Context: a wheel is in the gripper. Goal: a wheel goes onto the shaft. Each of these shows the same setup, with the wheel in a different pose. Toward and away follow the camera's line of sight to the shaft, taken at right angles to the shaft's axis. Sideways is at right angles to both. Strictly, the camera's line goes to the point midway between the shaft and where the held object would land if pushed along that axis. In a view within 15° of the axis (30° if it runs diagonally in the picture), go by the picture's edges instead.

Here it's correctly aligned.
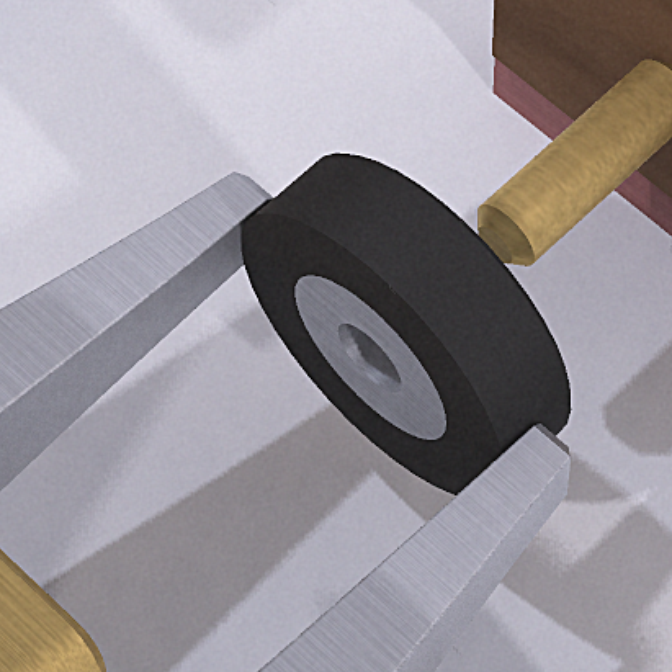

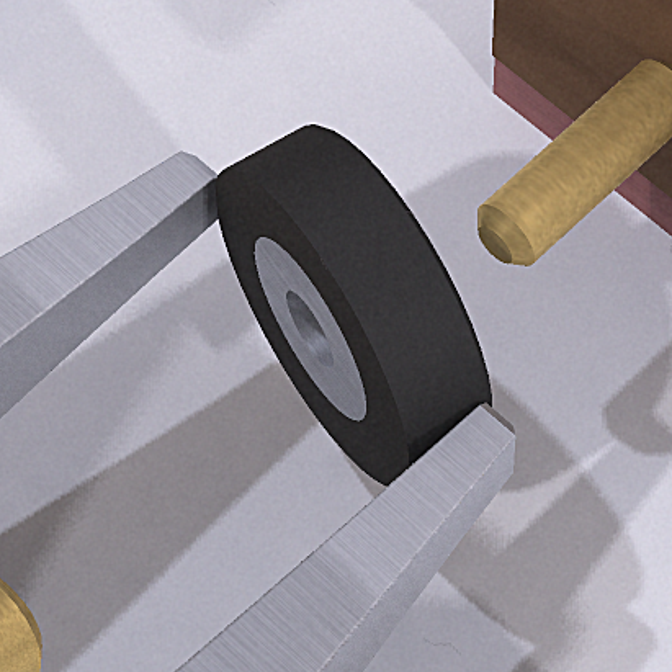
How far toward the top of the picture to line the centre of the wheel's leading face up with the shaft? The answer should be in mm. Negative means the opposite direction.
-5.1
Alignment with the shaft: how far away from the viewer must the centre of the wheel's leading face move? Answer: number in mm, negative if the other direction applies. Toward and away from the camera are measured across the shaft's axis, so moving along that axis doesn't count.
-5.5
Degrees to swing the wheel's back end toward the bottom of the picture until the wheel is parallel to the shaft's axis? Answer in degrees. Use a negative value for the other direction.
12
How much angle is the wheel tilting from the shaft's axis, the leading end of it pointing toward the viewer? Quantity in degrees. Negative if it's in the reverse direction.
4
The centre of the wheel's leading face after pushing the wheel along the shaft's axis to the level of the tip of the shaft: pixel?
(456, 226)

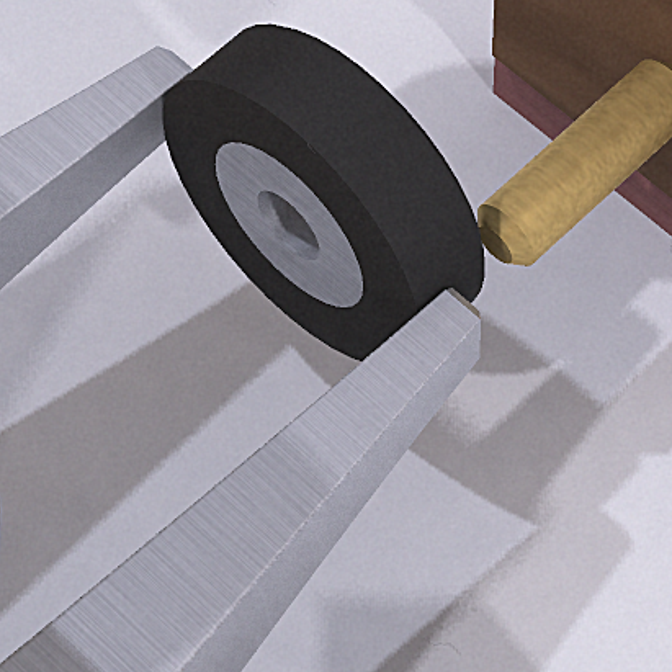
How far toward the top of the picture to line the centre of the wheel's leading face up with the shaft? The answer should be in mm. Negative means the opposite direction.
-19.1
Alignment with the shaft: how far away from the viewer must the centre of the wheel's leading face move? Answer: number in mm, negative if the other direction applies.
-8.0
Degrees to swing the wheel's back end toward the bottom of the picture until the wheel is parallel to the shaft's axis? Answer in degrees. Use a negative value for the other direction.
0
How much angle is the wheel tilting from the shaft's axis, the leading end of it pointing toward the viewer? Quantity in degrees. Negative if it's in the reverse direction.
-2
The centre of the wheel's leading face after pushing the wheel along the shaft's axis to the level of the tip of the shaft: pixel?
(377, 148)
